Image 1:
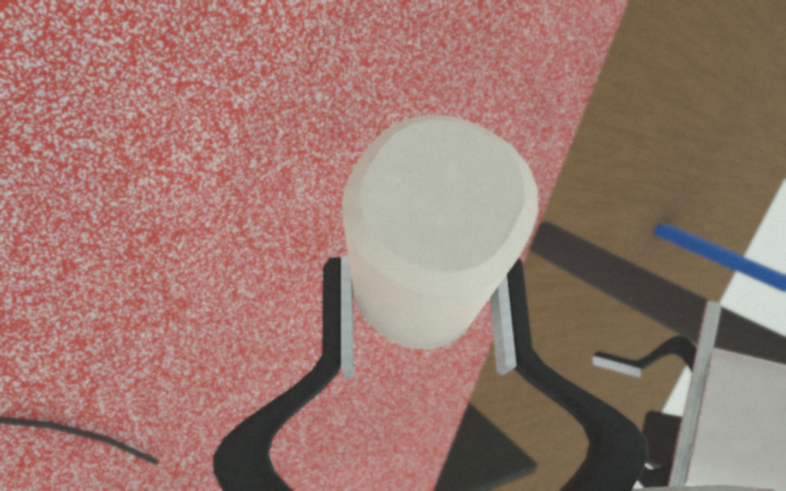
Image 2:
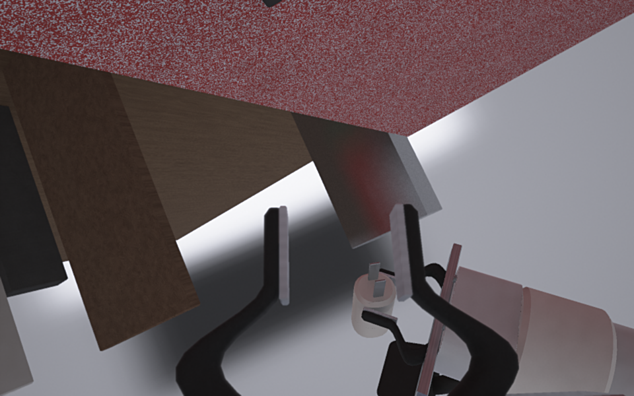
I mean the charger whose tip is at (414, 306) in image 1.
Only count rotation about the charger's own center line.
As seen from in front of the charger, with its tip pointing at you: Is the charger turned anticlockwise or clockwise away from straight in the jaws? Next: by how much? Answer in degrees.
31.9 degrees anticlockwise
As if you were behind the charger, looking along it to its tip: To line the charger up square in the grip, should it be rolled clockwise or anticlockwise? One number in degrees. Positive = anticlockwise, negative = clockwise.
31.9
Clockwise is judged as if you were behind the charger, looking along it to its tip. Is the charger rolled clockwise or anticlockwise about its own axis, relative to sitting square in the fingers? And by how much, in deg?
31.9 degrees clockwise
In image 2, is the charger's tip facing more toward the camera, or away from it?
Toward
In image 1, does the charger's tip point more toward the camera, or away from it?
Away
